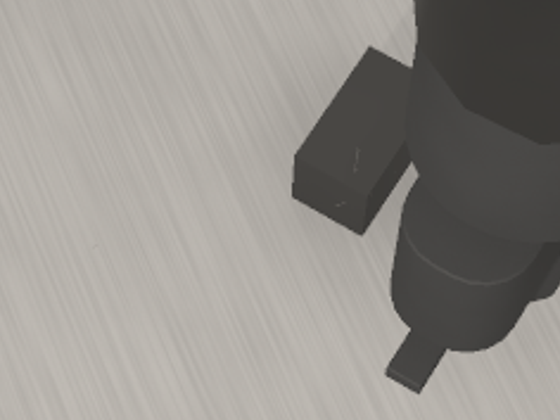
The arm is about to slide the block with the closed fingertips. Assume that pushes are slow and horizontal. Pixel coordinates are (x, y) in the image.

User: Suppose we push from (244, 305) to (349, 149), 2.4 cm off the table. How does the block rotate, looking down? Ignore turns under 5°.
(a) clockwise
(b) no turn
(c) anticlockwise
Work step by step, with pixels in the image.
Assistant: In the image, it goes mostly up.
The center of mass is at (365, 141). Projected to the push's height, it's at (367, 126).
The push's line passes through the center of mass.
Pushing up, through the center of mass, slides it with almost no turn.
Answer: b
